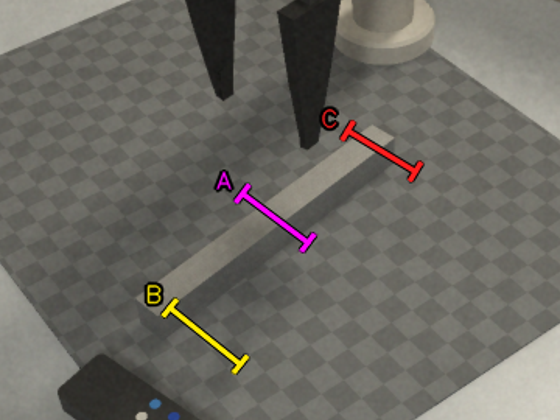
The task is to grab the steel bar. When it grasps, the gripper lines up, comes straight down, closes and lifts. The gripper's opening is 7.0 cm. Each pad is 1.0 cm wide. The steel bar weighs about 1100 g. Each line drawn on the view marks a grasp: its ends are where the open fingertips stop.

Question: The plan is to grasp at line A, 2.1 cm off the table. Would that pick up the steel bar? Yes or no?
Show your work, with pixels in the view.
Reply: Open fingertips: (242, 193) and (307, 242)
Way in: clear.
The fingers overlap it by 0.4 cm from their tips.
Width at the pads: 2.3 cm
Once gripped, the pads press on it head-on.
Weight: about 1100 g
Center of mass: (274, 225), 0.0 cm horizontally from the middle of where it's gripped
The pads can hold that.
Answer: Yes
